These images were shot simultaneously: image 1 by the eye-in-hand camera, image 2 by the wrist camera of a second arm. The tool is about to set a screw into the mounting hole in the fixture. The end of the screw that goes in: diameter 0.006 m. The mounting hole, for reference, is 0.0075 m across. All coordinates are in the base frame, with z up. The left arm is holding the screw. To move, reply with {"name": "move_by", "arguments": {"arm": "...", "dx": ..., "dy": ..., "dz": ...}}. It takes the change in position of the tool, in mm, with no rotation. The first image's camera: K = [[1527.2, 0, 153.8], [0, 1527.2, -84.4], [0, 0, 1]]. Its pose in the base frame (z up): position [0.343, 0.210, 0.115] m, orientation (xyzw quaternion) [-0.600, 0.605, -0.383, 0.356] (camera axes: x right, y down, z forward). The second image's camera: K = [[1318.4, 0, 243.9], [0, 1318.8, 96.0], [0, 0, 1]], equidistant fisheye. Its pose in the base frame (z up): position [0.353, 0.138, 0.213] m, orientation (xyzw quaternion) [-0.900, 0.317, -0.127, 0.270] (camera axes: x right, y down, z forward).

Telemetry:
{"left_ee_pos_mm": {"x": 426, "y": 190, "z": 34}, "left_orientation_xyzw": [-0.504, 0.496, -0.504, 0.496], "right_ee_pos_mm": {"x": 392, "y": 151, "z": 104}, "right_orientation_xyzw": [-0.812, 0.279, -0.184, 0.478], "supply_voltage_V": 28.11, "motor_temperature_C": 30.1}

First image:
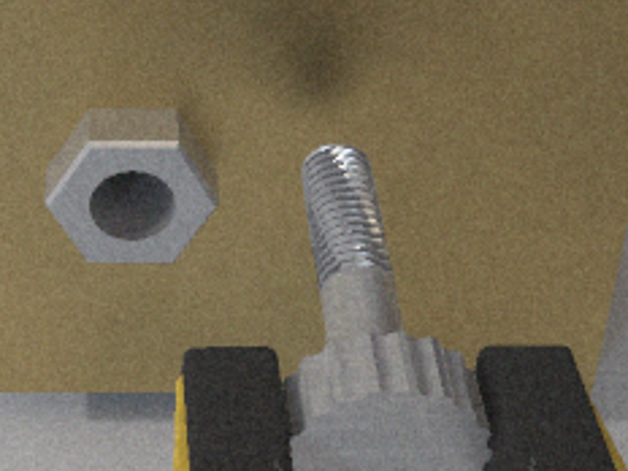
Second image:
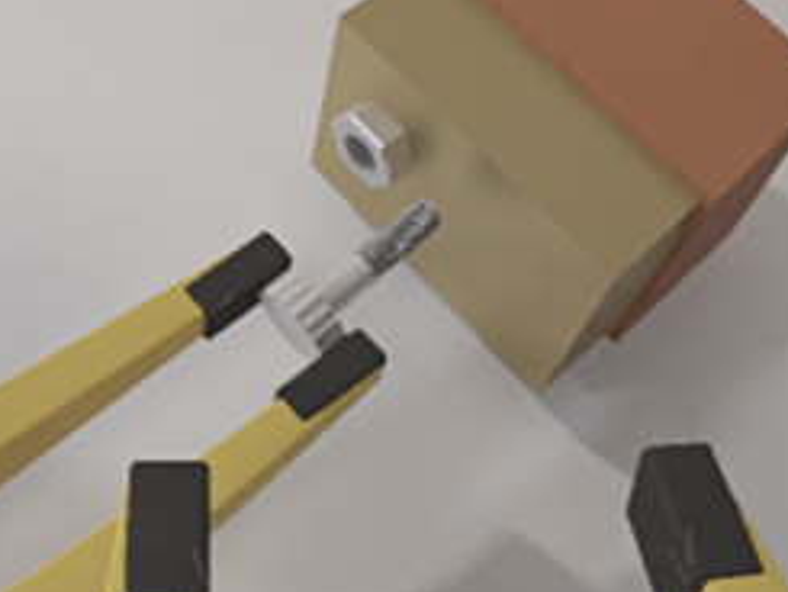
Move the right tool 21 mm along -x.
{"name": "move_by", "arguments": {"arm": "right", "dx": -21, "dy": 0, "dz": 0}}
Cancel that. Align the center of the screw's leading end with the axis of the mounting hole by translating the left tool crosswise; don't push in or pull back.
{"name": "move_by", "arguments": {"arm": "left", "dx": 0, "dy": 17, "dz": -5}}
